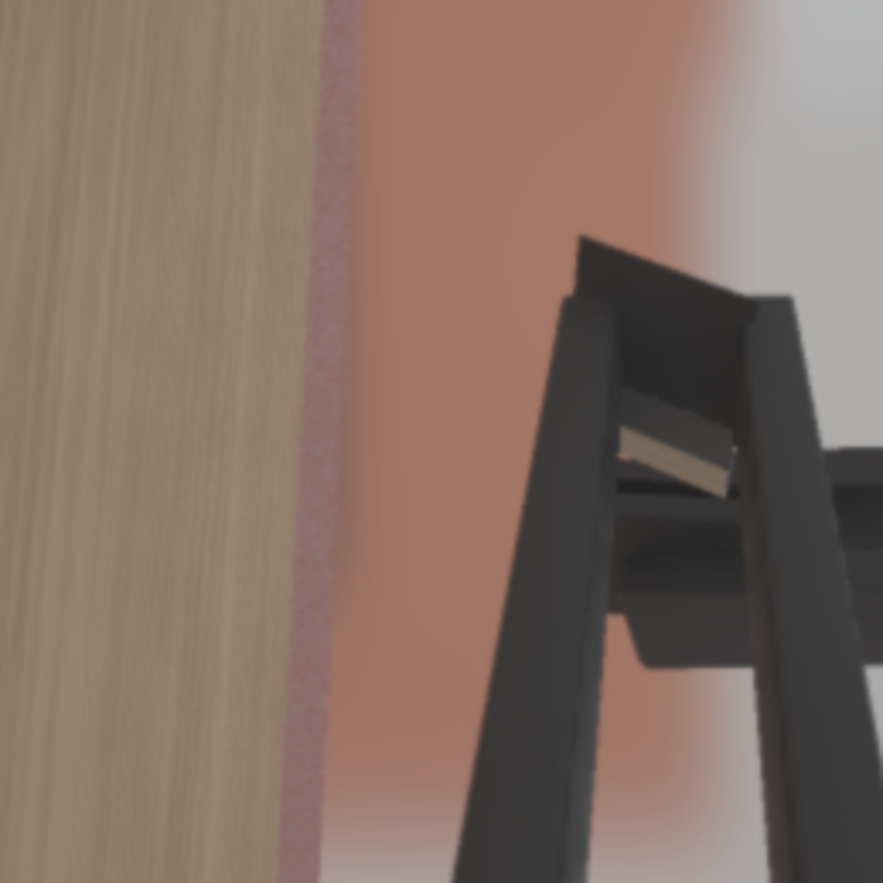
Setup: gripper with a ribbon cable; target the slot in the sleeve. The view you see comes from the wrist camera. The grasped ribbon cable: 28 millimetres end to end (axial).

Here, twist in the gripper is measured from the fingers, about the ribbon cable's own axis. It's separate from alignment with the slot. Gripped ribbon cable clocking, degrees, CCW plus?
-28°
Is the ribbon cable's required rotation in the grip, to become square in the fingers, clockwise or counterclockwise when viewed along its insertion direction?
Counterclockwise
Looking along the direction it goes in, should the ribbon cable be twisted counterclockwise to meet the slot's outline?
Yes.
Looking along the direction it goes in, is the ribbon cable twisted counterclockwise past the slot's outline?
No.
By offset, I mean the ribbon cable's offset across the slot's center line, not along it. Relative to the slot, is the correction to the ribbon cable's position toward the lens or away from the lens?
Away from the lens
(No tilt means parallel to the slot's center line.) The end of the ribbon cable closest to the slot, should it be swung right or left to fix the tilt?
It should be swung right.
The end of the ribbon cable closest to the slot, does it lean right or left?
It leans left.
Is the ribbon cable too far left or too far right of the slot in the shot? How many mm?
Left, 7.9 mm
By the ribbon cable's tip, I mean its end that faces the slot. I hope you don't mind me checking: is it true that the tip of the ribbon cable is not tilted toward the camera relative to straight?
No
